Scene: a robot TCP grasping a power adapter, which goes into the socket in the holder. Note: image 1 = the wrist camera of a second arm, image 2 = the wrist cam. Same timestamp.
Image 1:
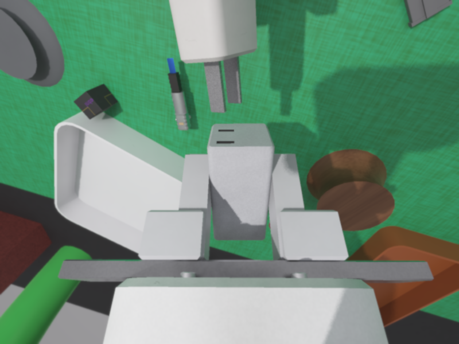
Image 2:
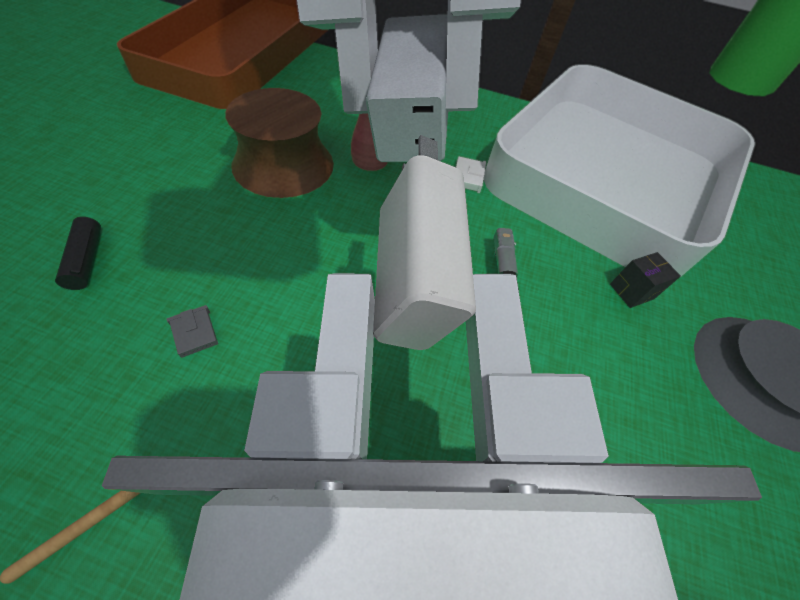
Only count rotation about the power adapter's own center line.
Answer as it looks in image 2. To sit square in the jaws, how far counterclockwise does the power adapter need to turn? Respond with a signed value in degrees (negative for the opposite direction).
25

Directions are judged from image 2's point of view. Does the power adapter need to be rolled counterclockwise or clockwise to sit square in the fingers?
counterclockwise
